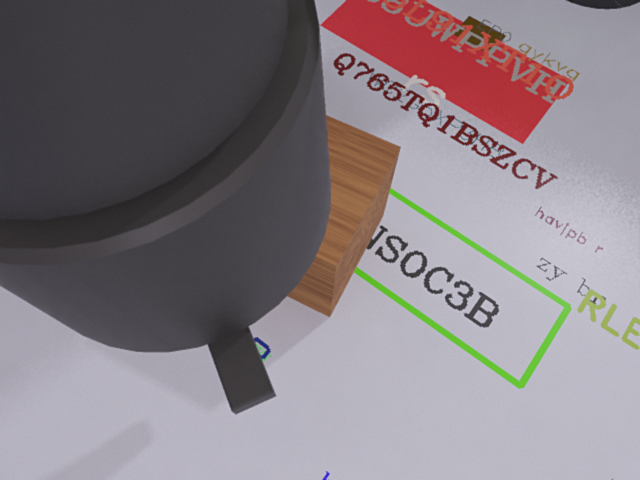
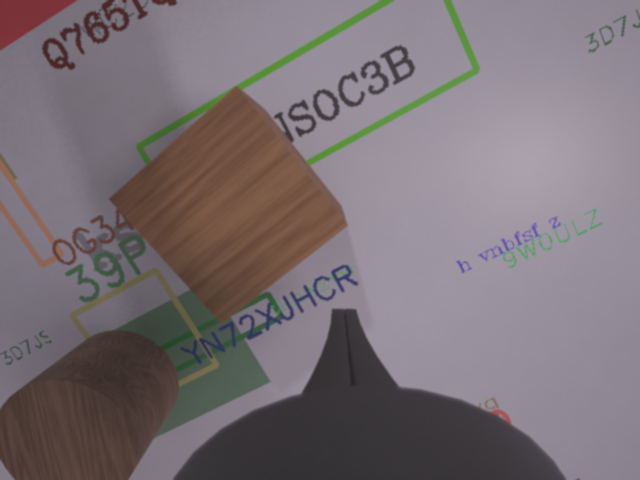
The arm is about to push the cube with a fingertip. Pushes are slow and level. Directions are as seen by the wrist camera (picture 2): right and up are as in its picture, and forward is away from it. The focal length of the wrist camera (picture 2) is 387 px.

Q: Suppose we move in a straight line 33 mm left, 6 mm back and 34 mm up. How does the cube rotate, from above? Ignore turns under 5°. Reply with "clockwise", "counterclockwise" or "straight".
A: straight
